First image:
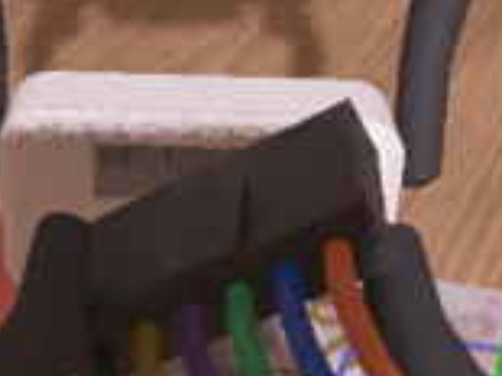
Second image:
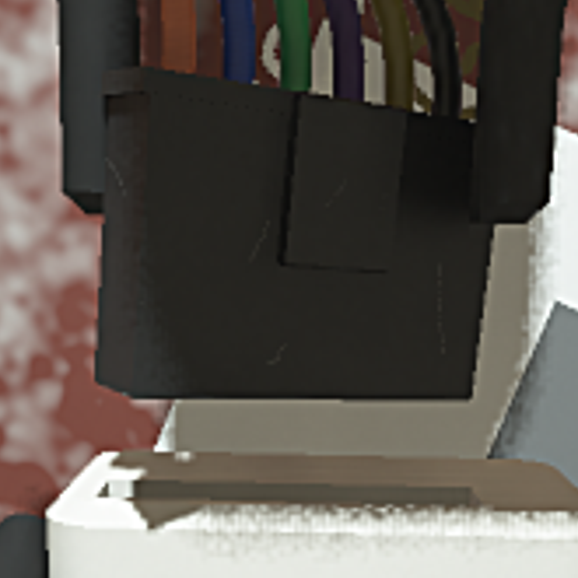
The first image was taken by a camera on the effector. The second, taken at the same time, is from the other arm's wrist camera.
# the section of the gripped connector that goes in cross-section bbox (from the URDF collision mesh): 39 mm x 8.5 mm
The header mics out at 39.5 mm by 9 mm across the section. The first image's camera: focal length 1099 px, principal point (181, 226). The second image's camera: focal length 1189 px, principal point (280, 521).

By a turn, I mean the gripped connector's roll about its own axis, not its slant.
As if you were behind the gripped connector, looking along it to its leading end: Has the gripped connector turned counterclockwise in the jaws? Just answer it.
yes
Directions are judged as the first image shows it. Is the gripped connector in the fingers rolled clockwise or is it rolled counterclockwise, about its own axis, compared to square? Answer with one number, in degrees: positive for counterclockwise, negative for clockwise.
32
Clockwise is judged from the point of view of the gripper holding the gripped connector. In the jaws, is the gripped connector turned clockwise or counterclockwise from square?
counterclockwise
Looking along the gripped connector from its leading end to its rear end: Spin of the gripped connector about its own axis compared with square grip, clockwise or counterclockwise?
clockwise
